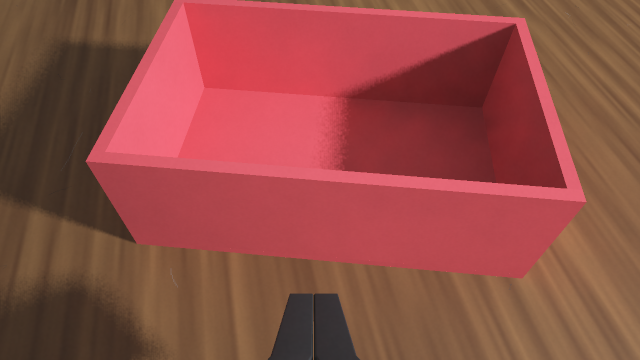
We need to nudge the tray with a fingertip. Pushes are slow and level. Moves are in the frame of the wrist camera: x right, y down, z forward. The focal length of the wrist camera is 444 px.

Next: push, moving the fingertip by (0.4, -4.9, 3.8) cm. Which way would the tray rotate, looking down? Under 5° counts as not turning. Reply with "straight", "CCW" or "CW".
straight
